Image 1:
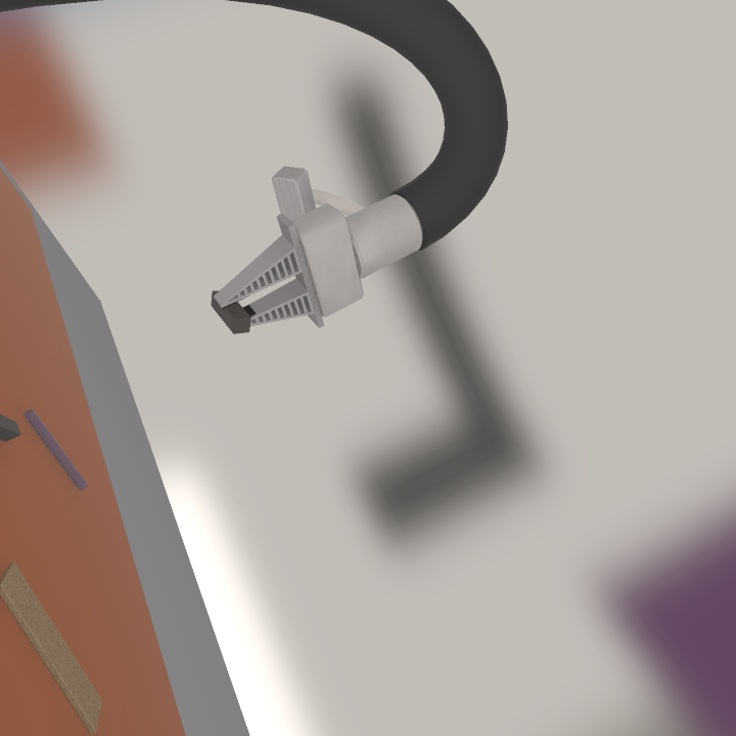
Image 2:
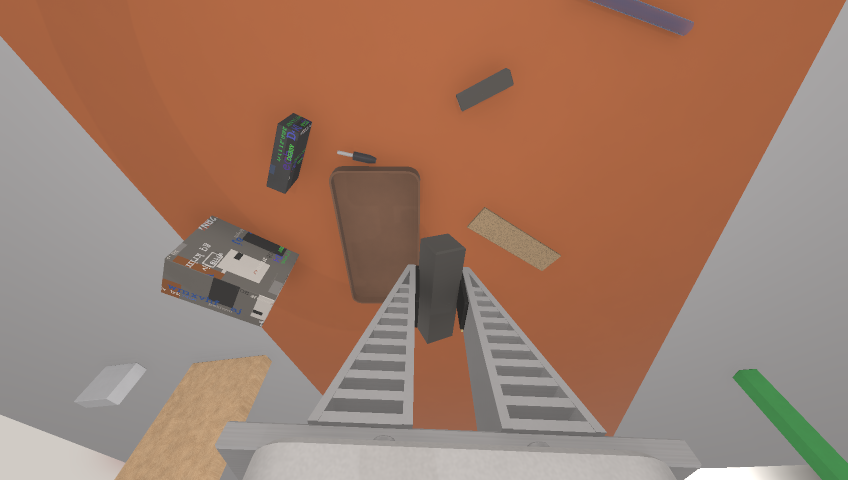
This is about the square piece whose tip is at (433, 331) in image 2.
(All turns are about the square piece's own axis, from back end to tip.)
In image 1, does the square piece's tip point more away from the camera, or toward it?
Toward
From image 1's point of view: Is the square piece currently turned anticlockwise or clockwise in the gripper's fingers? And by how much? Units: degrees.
Clockwise, 25°
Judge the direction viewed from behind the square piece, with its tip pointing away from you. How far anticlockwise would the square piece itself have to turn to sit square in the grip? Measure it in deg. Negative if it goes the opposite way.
-25
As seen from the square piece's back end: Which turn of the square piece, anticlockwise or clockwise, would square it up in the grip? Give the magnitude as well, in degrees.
Clockwise, 25°
